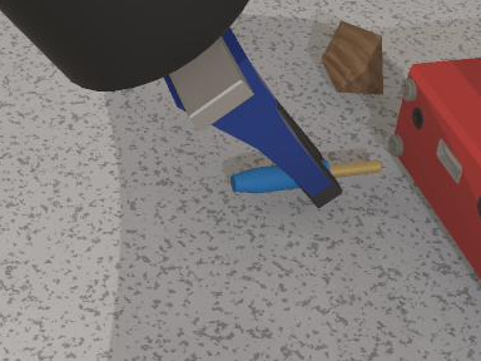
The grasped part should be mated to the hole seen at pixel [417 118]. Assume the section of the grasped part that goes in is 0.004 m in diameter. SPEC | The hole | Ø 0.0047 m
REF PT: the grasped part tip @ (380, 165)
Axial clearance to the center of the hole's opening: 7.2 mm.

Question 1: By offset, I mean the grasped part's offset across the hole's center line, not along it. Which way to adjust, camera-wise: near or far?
Near.
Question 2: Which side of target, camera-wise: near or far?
Far.
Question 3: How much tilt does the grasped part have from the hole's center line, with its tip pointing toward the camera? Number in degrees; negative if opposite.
0
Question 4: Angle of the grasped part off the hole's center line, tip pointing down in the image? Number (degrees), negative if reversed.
0
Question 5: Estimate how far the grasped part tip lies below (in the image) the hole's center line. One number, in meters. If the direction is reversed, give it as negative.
0.013
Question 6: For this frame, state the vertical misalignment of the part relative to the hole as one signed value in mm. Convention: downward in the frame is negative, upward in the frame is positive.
-13 mm
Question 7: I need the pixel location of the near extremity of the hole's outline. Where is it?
(421, 117)
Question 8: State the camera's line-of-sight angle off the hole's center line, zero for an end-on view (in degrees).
63°
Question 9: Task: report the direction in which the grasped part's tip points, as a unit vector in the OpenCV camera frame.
[0.98, -0.09, 0.20]
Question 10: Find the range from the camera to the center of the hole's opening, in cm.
34.4 cm
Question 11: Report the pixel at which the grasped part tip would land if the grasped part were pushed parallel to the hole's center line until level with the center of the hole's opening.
(401, 163)
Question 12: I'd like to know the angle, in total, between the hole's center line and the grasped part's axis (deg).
0°
